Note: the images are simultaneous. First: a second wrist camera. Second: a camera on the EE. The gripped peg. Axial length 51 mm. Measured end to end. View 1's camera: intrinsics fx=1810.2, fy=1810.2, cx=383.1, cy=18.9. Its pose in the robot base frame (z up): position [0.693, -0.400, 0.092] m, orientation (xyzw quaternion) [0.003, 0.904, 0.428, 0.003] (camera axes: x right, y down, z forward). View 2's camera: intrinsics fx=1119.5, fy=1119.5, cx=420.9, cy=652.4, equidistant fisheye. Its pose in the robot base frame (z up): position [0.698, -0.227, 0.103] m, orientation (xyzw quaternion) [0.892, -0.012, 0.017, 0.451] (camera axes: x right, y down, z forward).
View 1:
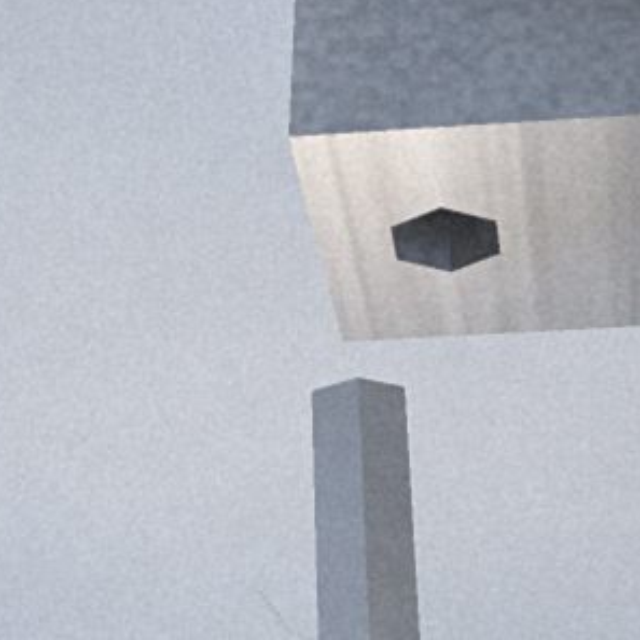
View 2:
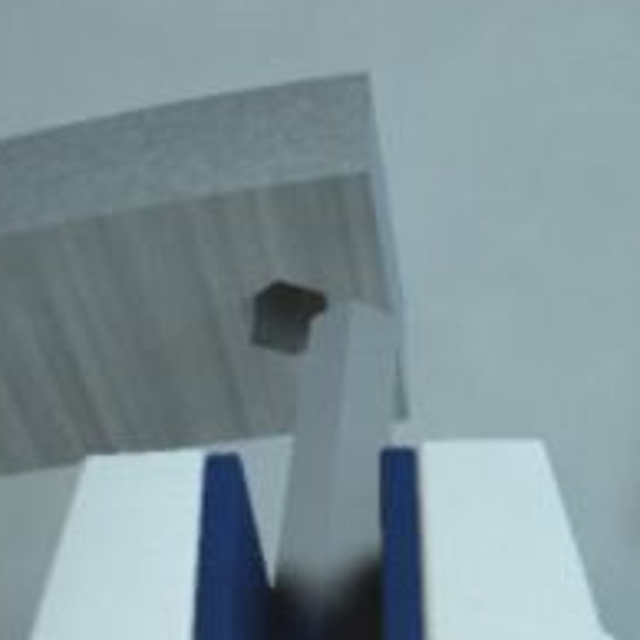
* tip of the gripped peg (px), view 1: (358, 398)
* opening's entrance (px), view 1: (445, 240)
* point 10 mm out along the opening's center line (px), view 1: (448, 363)
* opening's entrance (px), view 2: (287, 319)
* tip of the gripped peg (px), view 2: (354, 336)
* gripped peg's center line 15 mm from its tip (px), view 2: (343, 456)
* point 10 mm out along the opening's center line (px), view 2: (281, 390)
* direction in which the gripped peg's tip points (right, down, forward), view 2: [0.01, -0.77, 0.63]
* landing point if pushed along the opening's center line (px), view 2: (355, 267)
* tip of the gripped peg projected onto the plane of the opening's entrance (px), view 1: (360, 278)

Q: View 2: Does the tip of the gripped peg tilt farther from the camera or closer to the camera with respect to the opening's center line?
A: farther

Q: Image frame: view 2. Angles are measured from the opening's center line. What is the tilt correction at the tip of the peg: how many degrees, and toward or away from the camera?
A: 3° toward the camera

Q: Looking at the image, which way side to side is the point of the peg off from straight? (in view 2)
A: Right

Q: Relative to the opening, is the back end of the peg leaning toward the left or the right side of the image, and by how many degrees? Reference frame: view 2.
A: Toward the left side, 3 degrees

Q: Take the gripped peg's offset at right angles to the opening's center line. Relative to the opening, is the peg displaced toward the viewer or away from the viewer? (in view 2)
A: Toward the viewer

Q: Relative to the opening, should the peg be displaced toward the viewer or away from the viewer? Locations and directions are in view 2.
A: Away from the viewer

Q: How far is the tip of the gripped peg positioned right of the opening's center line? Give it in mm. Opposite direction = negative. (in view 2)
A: 5.8

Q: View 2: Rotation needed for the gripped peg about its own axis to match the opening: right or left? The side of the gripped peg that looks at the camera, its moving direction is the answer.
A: left

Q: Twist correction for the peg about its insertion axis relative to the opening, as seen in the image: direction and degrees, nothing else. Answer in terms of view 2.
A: counterclockwise 6°

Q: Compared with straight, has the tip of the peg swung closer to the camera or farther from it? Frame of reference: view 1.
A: closer
